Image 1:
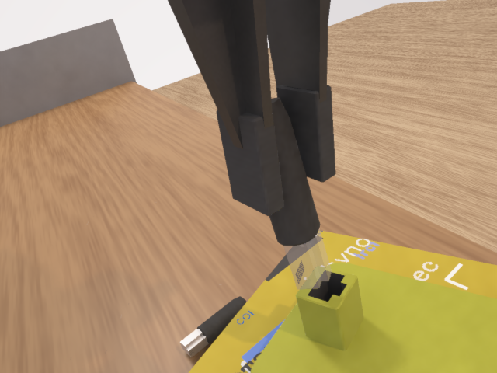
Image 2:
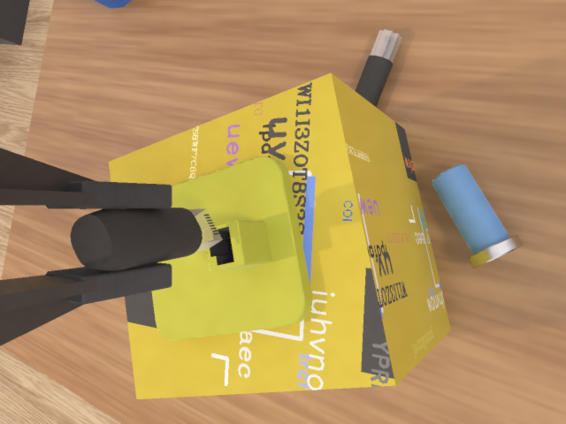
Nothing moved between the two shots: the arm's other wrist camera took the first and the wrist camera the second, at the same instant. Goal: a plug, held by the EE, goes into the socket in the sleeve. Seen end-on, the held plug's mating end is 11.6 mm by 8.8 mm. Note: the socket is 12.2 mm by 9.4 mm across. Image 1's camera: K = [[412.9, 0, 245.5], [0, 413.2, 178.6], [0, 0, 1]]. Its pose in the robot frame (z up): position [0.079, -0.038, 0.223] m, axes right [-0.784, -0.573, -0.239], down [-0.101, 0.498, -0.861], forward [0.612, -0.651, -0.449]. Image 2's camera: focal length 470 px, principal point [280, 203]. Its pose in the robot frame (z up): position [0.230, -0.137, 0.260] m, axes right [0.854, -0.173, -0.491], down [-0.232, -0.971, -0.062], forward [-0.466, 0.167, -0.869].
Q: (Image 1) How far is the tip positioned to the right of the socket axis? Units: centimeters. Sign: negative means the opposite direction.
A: -0.4

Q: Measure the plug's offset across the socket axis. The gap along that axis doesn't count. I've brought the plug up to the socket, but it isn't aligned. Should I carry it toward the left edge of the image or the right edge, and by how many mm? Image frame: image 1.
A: The right edge, 4 mm

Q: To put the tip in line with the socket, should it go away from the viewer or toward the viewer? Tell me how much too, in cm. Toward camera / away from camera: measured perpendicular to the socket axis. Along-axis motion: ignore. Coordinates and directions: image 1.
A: away, 0.4 cm

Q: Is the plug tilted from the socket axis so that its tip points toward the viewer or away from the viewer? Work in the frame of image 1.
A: toward

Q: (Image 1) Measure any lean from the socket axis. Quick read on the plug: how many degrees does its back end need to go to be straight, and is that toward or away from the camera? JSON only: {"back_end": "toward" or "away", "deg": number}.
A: {"back_end": "toward", "deg": 10}

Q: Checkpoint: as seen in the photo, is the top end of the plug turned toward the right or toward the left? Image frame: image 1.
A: left

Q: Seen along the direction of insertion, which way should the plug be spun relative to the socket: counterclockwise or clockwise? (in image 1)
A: It should be spun clockwise.

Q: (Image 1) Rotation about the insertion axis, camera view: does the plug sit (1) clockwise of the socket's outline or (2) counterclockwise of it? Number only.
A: 2
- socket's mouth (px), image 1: [326, 285]
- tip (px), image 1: [312, 277]
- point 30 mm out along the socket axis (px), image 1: [310, 206]
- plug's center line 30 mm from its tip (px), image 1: [284, 186]
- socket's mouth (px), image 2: [223, 246]
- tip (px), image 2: [206, 229]
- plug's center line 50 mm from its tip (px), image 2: [102, 240]
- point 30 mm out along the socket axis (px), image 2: [160, 247]
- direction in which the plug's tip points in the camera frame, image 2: [0.33, 0.00, 0.94]
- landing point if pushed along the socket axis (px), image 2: [221, 229]
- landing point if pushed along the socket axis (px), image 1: [316, 297]

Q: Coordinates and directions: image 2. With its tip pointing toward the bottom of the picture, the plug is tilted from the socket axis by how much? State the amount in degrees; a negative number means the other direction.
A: -4
